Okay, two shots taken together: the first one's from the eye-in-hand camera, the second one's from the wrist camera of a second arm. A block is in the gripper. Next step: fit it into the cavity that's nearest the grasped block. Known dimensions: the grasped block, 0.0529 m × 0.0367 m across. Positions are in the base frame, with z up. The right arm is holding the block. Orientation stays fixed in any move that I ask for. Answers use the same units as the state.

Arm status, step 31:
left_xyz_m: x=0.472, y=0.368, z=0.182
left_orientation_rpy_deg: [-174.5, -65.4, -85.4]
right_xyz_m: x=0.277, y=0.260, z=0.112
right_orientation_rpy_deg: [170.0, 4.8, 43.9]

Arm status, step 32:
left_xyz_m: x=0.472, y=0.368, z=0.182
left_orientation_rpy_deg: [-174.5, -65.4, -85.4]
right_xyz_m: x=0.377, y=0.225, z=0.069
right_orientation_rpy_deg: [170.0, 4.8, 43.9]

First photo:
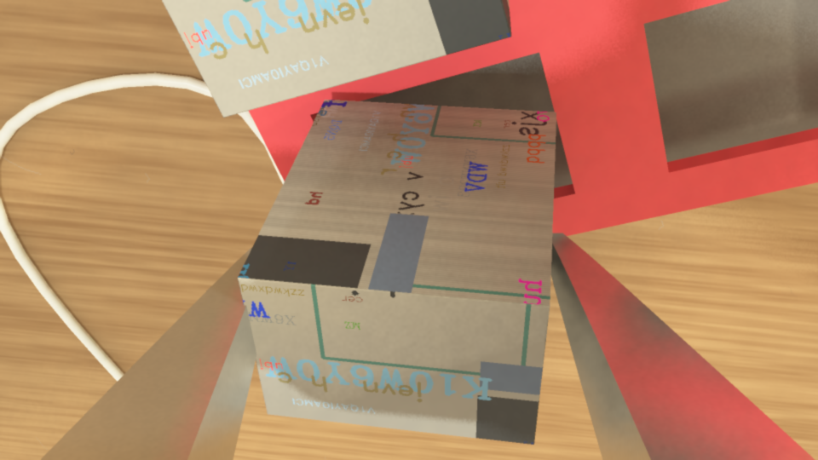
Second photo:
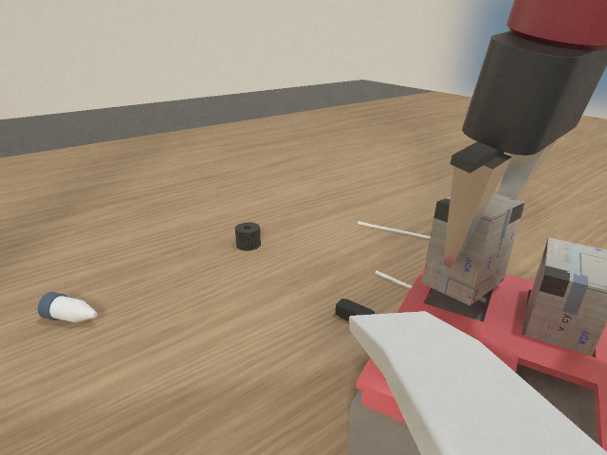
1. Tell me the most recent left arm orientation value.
[-174.5, -65.4, -85.4]
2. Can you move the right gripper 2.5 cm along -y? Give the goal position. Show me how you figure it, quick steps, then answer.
Now at x=0.377, y=0.225, z=0.069
Move by x=0.000, y=-0.025, z=0.000
x: 0.377 + 0.000 = 0.377
y: 0.225 - 0.025 = 0.200
z: 0.069 + 0.000 = 0.069
Answer: x=0.377, y=0.200, z=0.069
